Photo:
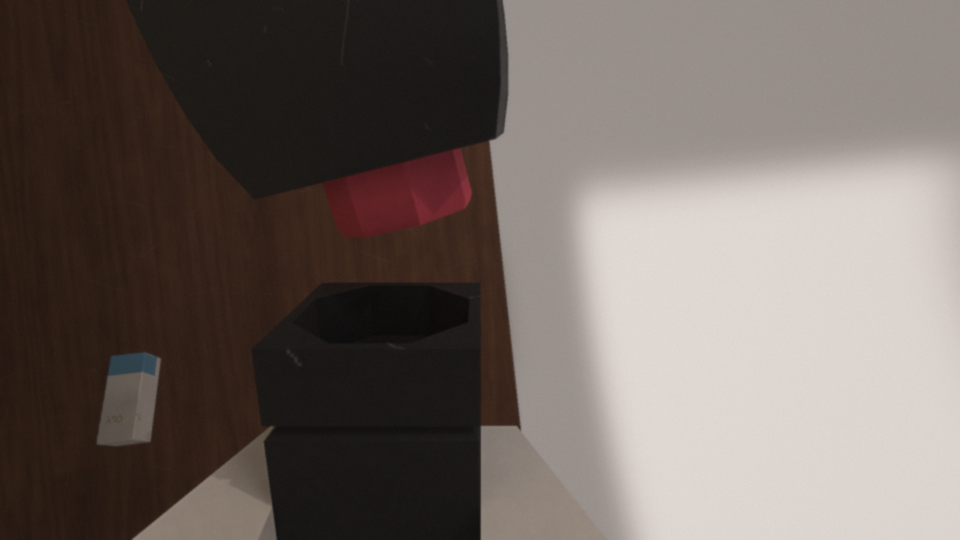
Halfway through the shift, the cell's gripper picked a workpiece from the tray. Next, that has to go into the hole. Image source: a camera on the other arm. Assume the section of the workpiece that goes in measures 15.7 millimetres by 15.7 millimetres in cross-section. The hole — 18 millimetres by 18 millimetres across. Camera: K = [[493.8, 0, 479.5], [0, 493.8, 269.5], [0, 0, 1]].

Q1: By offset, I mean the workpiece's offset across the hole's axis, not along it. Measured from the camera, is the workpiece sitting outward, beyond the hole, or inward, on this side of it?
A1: Outward
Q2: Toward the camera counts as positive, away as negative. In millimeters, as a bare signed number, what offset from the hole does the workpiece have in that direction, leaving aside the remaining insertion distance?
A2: -8.9
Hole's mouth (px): (386, 309)
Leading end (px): (408, 217)
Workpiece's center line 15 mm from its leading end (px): (372, 91)
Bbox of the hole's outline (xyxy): [296, 285, 469, 343]
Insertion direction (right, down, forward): [0.00, 0.96, 0.26]
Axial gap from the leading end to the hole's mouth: 8.6 mm
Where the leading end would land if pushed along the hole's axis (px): (411, 284)
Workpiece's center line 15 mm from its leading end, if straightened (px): (403, 88)
